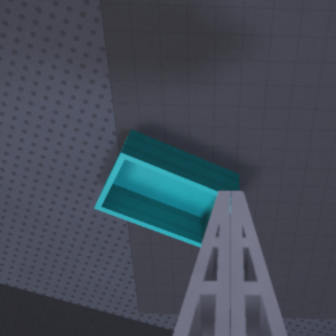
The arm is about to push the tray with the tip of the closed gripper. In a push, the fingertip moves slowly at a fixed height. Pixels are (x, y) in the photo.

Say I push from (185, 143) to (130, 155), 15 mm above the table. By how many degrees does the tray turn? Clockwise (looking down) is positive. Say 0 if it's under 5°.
-19
